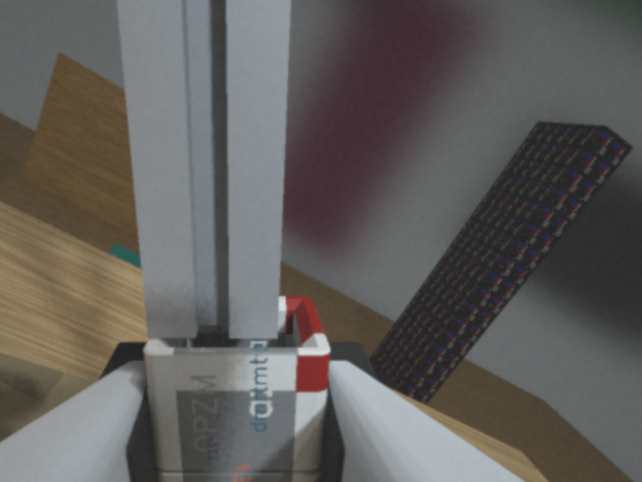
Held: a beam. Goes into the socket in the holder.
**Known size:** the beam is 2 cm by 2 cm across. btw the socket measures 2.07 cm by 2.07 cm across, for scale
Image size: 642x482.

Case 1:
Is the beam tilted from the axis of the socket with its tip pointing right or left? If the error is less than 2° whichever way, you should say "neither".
neither
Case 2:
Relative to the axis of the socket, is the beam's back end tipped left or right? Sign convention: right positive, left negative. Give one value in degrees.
1
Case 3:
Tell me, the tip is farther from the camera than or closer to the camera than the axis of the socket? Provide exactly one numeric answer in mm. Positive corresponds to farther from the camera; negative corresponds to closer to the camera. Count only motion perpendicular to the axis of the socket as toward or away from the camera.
1.3
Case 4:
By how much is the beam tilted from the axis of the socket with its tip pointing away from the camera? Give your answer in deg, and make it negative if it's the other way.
0
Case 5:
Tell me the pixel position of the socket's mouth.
(238, 320)
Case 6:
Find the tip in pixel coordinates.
(216, 316)
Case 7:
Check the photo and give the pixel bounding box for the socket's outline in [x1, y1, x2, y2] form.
[169, 301, 305, 343]
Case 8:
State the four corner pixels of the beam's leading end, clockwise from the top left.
(166, 297), (272, 298), (277, 338), (147, 337)
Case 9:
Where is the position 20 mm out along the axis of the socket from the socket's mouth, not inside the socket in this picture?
(237, 194)
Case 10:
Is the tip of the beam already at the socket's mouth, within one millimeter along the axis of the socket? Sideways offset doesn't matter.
Yes
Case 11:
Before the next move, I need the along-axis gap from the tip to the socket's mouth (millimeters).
0.3 mm
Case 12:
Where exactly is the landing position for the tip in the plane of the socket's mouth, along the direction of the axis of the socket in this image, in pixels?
(216, 317)
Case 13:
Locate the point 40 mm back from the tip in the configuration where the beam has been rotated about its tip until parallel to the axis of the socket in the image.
(207, 31)
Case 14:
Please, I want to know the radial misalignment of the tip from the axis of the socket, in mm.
3.9 mm
